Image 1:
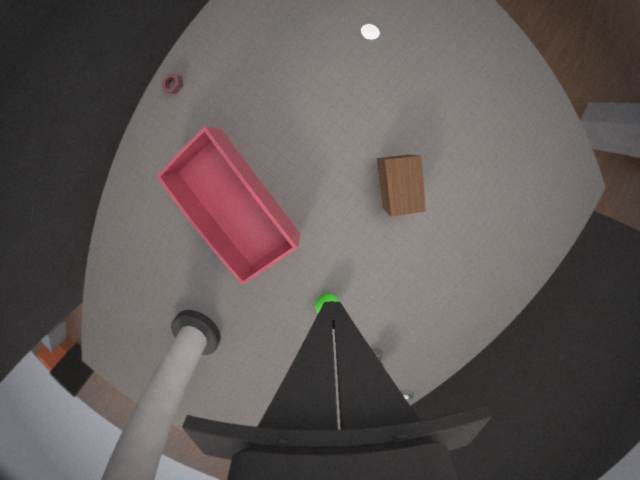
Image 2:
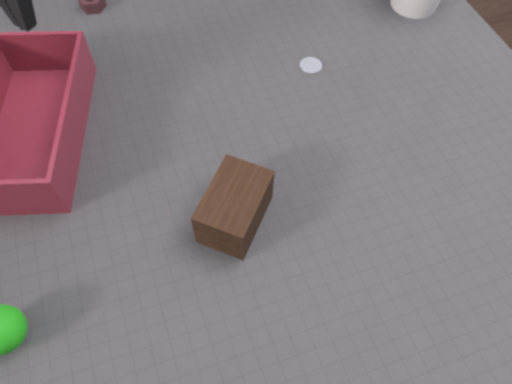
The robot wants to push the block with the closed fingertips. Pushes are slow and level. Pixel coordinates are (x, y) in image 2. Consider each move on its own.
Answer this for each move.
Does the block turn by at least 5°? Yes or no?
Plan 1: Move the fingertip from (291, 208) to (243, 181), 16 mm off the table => Yes
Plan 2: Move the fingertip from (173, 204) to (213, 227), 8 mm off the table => Yes
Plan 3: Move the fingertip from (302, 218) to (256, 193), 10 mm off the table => Yes
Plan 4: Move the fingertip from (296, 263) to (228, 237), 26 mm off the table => Yes
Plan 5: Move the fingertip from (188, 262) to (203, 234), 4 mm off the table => Yes
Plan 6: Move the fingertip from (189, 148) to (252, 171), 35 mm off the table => Yes
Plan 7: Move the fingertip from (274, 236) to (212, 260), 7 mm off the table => Yes
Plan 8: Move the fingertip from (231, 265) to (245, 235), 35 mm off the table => Yes
